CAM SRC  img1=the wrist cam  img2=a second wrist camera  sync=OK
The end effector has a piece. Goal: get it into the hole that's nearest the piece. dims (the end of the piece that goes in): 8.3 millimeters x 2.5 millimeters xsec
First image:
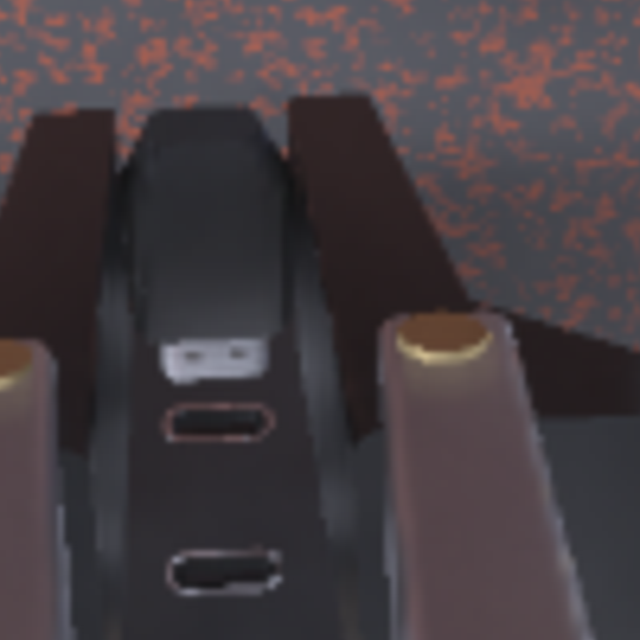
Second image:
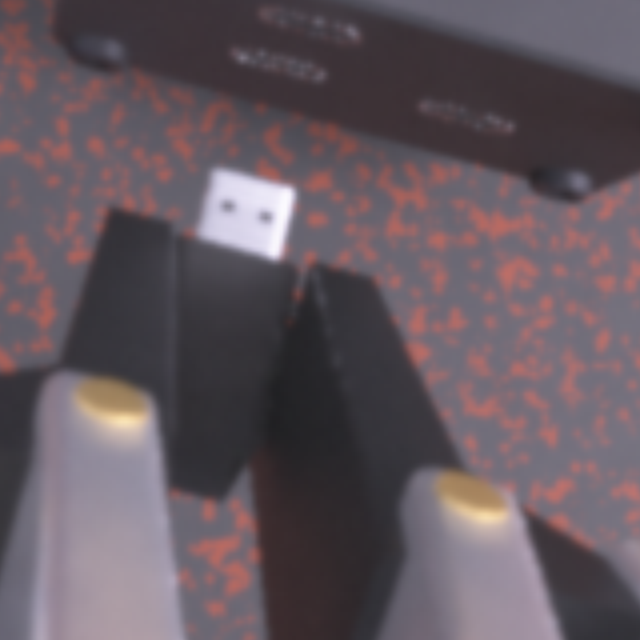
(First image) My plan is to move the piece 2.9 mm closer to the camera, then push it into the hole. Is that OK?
No. That move goes the wrong way. Move the piece 2.9 mm farther from the camera. Then slide it straight in.
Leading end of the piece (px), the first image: (216, 366)
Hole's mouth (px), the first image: (217, 423)
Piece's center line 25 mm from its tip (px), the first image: (203, 162)
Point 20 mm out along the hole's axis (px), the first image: (209, 280)
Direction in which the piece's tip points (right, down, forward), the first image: [0.04, 0.76, 0.65]
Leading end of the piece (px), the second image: (252, 179)
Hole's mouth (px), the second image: (278, 63)
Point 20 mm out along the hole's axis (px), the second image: (230, 260)
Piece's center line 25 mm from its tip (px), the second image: (188, 446)
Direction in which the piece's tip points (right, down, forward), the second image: [0.24, -0.93, 0.29]
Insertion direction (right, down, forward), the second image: [0.24, -0.93, 0.29]
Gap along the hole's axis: 12.6 mm
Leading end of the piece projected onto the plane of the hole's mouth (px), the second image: (282, 55)
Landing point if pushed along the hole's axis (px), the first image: (221, 453)
